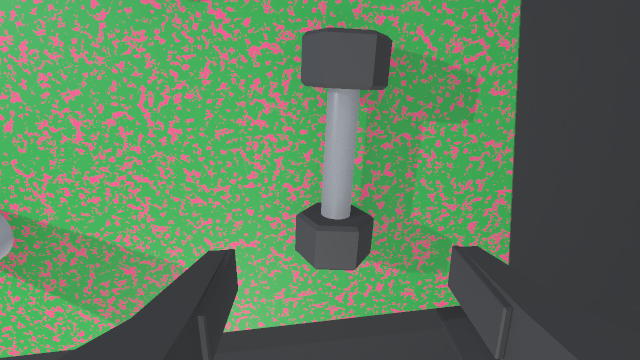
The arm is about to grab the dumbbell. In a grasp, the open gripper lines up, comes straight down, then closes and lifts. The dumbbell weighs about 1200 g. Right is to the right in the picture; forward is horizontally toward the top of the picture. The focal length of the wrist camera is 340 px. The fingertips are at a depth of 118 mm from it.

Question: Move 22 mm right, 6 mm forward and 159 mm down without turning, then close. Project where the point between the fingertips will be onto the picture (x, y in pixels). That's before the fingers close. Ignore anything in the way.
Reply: [353, 153]

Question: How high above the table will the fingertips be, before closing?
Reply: 25 mm

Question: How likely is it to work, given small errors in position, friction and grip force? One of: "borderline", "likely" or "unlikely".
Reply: likely

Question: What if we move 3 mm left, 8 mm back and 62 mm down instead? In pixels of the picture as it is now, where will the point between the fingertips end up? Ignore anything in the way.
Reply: [327, 218]

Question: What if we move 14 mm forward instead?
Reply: [343, 229]
